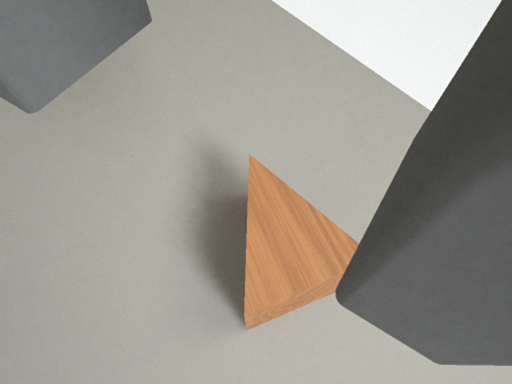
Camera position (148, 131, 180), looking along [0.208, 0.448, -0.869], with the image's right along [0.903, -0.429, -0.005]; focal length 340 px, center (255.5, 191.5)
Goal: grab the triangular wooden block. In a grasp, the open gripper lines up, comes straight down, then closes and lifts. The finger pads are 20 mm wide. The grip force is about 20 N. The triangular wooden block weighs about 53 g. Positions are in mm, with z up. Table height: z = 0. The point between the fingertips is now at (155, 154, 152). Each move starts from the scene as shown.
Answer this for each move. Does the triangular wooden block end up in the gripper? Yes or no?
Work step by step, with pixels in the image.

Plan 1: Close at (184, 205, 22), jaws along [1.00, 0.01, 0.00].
Open fingertips: (226, 217) and (288, 190)
Their height above the table: 22 mm
Way in: clear.
The fingers overlap it by 20 mm from their tips.
Width at the pads: 22 mm
Once gripped, the pads press on it about 25° from head-on.
Weight: about 53 g
Center of mass: (285, 252), 28 mm horizontally from the middle of where it's gripped
The pads can hold that.
Answer: Yes

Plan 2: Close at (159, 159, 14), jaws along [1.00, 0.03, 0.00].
Open fingertips: (217, 330) and (286, 293)
Their height above the table: 14 mm
Way in: a finger hits the triangular wooden block at (322, 207).
Answer: No

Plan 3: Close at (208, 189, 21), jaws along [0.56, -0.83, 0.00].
Open fingertips: (282, 195) and (345, 227)
Their height above the table: 21 mm
Way in: a finger hits the triangular wooden block at (266, 168).
Answer: No
